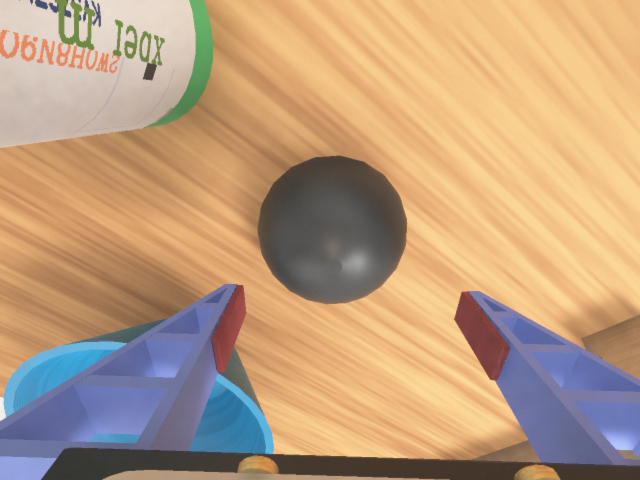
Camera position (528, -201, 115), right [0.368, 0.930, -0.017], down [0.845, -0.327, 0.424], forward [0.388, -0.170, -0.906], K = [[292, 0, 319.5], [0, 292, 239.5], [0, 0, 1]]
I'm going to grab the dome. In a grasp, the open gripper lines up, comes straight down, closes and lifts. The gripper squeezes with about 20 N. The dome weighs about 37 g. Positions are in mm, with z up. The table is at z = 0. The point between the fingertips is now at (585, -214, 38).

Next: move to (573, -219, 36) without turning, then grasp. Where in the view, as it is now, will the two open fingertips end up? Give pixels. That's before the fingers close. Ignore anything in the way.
(217, 270) and (432, 276)

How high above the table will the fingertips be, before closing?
36 mm

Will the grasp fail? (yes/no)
yes

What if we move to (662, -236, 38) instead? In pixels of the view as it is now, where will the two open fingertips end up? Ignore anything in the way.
(282, 449) and (438, 454)
